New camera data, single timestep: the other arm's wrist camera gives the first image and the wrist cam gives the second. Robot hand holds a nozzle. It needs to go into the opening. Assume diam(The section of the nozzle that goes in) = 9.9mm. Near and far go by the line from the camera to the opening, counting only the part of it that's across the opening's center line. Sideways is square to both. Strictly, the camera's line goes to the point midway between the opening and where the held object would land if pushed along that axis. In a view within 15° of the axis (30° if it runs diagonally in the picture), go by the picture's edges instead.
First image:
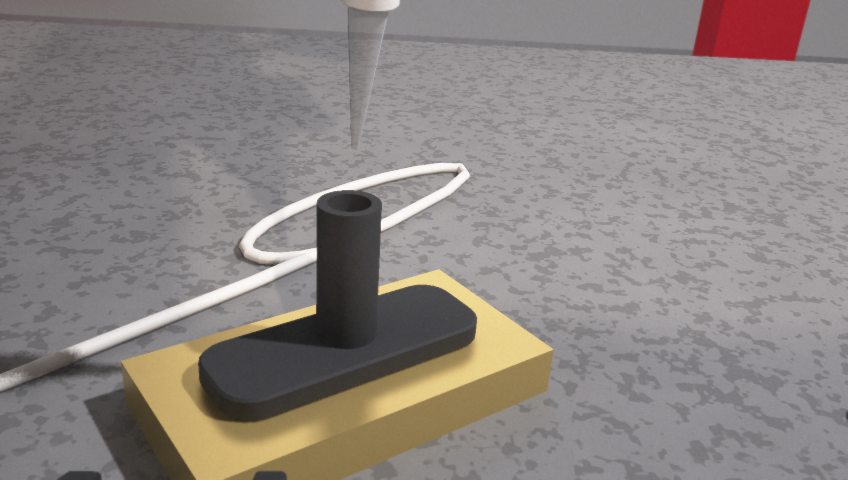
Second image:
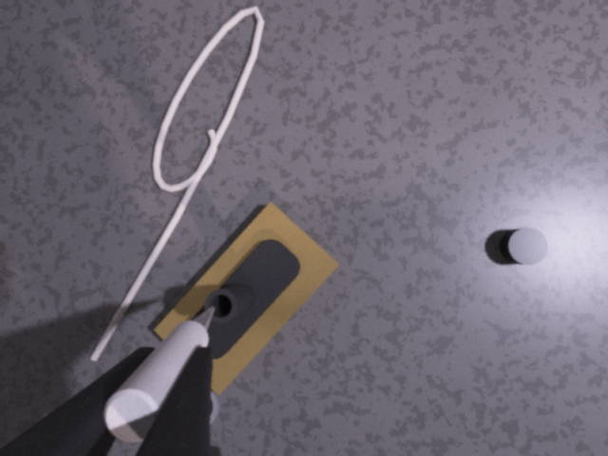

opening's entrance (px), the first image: (349, 202)
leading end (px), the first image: (354, 147)
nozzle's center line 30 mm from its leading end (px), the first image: (365, 39)
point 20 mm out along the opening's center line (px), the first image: (351, 131)
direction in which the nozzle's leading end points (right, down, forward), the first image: [-0.14, 0.80, 0.58]
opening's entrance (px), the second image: (220, 306)
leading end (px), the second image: (212, 308)
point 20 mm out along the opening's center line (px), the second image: (207, 311)
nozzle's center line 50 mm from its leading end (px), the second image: (182, 348)
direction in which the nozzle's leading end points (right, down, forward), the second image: [0.00, -0.10, 1.00]
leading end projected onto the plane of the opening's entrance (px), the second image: (222, 304)
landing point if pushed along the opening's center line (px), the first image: (353, 201)
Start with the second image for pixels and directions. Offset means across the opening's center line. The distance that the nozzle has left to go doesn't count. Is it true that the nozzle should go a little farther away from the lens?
Yes
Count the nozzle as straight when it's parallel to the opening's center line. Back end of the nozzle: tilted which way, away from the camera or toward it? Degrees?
Toward the camera, 2°
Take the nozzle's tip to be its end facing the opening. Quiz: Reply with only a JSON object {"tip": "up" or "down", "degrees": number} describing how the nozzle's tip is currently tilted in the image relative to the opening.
{"tip": "up", "degrees": 11}
